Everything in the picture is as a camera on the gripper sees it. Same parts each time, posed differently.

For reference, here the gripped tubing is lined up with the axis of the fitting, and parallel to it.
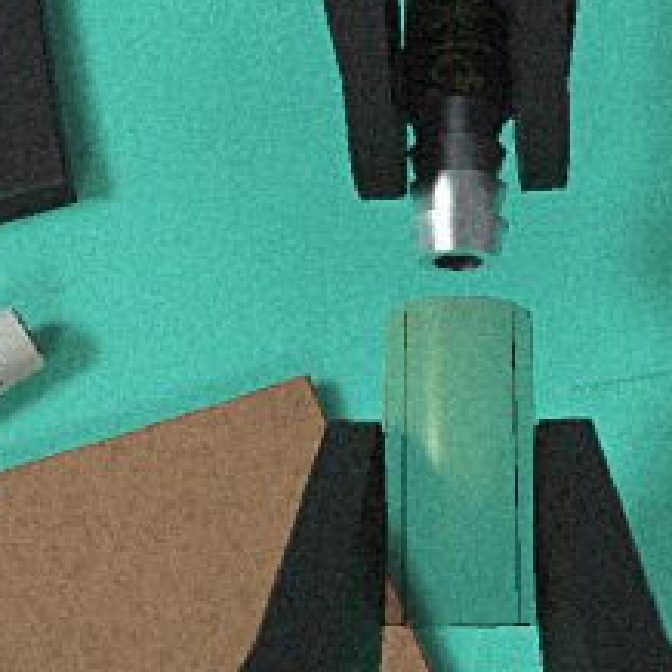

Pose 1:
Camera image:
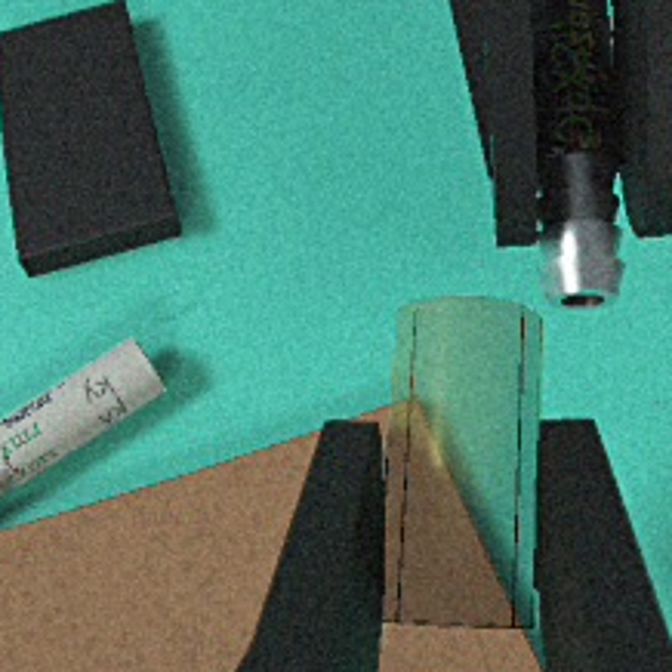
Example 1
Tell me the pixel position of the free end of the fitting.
x=582, y=300
